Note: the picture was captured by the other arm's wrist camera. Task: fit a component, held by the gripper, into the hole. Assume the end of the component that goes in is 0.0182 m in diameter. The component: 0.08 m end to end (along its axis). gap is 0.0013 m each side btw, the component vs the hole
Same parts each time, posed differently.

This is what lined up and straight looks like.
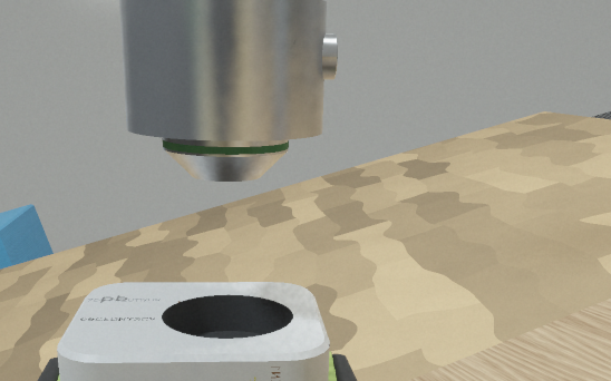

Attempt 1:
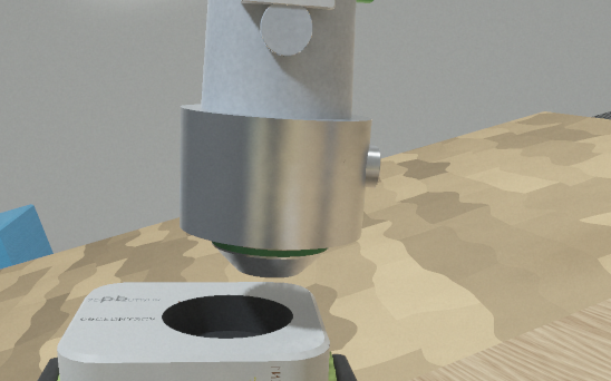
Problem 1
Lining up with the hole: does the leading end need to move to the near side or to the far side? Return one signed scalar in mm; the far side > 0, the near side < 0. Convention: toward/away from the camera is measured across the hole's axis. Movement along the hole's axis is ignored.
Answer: -1.6
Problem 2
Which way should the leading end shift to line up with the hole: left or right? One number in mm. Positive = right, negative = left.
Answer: -6.5
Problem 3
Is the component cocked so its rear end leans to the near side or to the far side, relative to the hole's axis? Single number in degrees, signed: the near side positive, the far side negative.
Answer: -1
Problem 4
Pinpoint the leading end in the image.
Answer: [268, 269]
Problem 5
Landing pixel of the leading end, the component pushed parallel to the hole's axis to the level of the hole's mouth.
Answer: [268, 311]
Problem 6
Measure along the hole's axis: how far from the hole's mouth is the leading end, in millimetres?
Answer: 7.1 mm

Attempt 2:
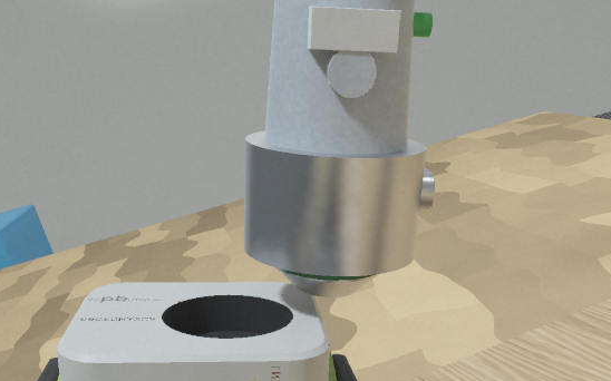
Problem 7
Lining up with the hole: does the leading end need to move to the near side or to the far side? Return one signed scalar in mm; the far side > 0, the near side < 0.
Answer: -7.7
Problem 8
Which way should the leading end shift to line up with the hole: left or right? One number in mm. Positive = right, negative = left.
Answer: -16.1
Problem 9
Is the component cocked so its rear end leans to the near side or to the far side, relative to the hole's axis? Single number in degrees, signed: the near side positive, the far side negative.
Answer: 2
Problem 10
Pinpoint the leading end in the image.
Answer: [326, 286]
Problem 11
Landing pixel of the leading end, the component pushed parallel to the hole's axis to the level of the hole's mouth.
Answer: [326, 301]
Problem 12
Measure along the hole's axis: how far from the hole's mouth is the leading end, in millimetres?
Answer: 2.6 mm

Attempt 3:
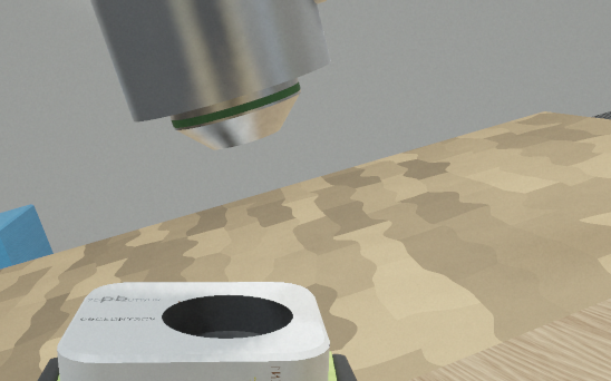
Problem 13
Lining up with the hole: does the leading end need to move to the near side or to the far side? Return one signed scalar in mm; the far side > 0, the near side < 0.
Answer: 4.4
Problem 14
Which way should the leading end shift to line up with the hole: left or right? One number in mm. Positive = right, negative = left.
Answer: -2.9
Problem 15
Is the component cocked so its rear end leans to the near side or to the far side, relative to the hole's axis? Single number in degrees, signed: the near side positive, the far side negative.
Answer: 1
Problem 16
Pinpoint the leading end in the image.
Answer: [246, 138]
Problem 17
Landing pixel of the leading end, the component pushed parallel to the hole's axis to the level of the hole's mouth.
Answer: [246, 324]
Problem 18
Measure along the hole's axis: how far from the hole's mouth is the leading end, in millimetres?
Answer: 27.9 mm

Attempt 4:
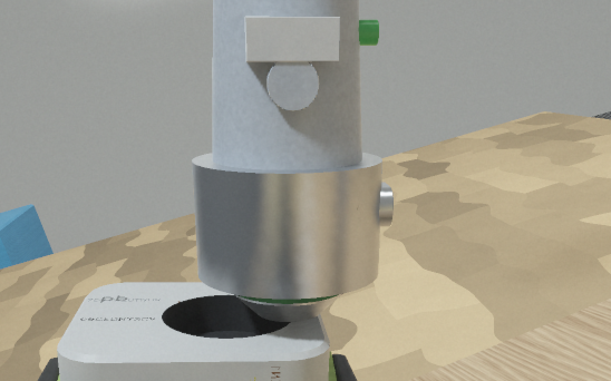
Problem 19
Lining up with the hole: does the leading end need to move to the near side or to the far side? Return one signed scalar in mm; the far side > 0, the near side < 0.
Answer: -0.2
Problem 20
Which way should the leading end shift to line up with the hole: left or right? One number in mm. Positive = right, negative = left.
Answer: -9.7
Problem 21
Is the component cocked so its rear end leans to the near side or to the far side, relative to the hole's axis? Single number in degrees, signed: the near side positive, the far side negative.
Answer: 0
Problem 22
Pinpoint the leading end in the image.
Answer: [288, 311]
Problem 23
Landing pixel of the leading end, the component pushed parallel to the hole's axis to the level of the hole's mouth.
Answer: [288, 314]
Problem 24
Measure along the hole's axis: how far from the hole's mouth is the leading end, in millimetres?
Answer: 0.6 mm

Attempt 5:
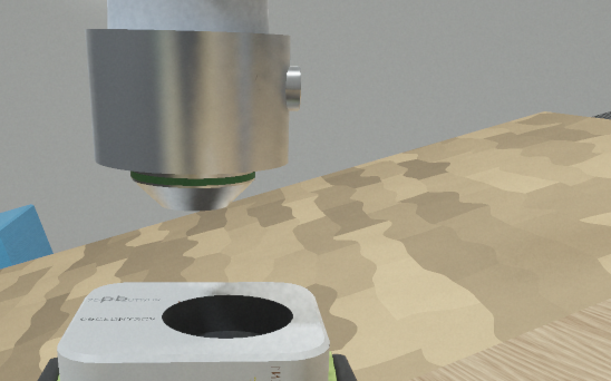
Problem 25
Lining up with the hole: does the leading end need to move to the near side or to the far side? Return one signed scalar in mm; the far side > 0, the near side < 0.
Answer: -0.7
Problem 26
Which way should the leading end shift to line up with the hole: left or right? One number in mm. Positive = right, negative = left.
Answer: 4.8
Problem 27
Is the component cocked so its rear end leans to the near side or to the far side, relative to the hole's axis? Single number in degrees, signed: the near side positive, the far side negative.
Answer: 0
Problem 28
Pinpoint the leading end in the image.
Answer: [194, 204]
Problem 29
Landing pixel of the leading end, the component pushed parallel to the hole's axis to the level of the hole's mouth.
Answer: [197, 314]
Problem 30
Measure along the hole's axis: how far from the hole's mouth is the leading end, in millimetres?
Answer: 17.5 mm

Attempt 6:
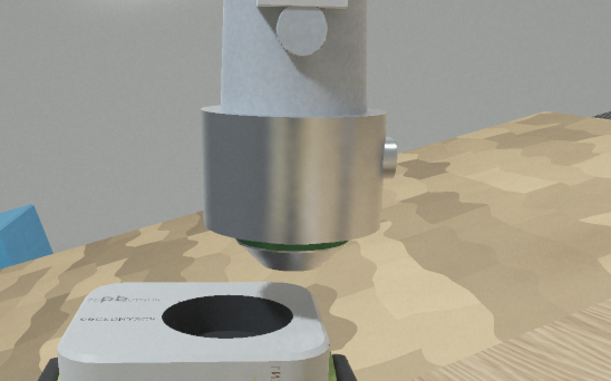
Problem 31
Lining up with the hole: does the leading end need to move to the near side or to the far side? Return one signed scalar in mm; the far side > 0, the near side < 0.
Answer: -5.2
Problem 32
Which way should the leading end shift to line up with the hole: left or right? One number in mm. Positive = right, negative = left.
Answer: -10.2
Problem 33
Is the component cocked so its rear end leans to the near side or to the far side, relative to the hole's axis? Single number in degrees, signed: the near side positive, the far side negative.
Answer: 0
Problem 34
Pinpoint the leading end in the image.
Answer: [291, 263]
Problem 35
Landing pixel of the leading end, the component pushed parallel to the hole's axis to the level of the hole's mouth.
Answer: [291, 305]
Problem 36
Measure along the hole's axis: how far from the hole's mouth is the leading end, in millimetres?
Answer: 7.2 mm

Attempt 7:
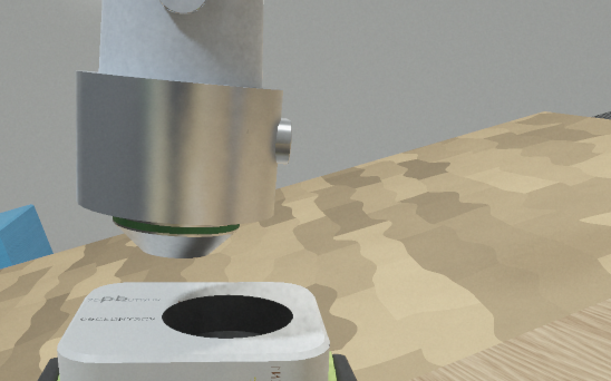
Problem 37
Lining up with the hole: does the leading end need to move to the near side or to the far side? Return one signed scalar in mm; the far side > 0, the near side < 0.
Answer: 3.2
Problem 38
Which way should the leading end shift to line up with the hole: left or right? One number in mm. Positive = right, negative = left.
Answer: 7.7
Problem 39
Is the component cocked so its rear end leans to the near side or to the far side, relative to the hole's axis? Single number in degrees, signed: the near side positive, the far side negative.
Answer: -2
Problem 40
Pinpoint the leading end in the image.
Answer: [176, 250]
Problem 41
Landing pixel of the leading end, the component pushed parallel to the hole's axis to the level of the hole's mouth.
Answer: [178, 322]
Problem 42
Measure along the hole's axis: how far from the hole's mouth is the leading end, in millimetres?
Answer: 11.5 mm
